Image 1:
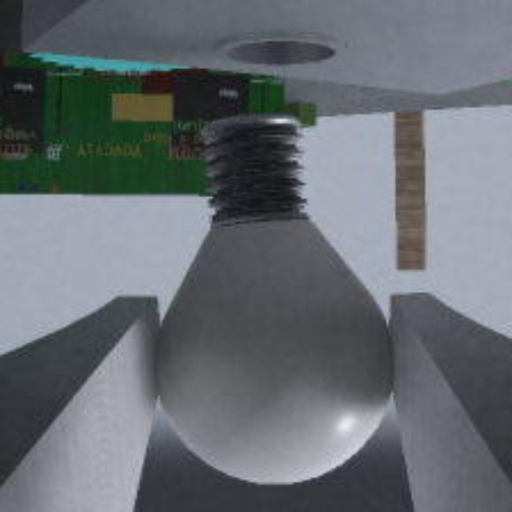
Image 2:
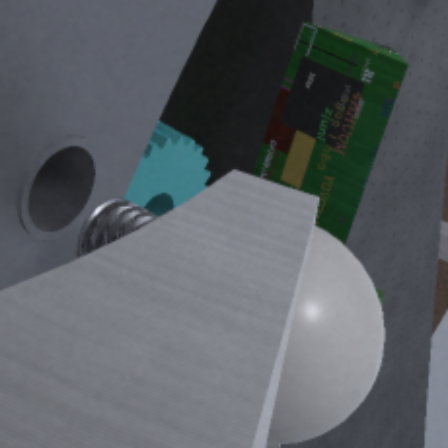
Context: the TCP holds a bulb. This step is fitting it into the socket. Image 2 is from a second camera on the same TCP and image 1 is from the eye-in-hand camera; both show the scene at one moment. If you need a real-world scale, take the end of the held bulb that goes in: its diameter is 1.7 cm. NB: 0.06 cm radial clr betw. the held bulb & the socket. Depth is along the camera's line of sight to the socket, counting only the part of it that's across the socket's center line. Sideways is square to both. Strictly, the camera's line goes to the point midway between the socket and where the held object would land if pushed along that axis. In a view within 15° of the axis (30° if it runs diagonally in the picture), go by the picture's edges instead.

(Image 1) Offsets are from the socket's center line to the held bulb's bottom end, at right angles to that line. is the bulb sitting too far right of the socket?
no

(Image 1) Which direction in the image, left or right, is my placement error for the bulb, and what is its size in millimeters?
Left, 5 mm

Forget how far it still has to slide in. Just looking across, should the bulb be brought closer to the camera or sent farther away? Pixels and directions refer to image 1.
closer

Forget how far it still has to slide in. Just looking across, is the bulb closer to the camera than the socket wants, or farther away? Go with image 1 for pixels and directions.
farther away

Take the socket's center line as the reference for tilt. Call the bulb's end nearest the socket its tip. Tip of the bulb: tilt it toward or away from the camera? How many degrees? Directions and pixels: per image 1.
Toward, 3°

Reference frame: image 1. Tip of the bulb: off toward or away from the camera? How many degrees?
Away, 3°

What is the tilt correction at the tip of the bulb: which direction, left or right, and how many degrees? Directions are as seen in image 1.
Right, 5°

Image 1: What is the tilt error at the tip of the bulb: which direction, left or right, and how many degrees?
Left, 5°
